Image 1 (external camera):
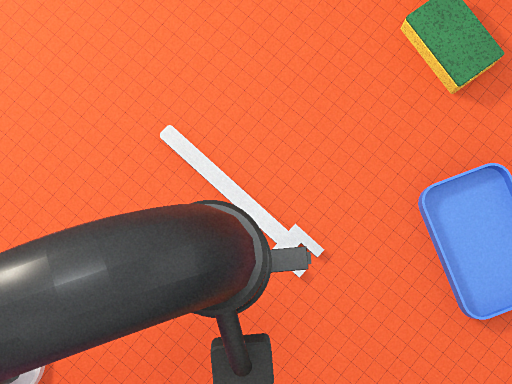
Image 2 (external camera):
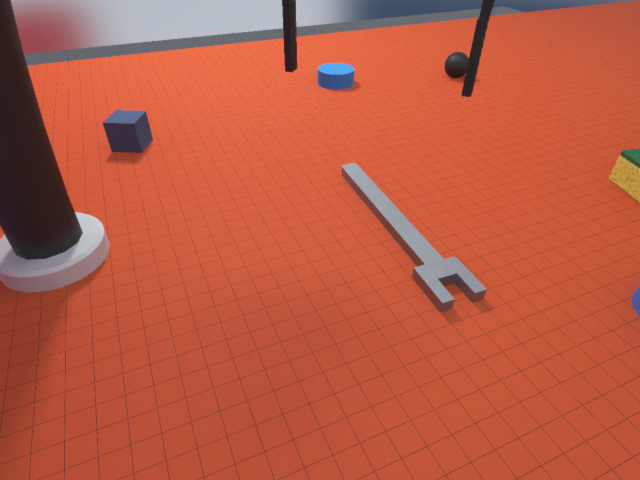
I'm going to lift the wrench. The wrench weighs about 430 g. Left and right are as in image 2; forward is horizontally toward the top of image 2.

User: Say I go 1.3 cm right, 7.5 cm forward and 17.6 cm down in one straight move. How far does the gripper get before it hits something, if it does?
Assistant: About 17.3 cm
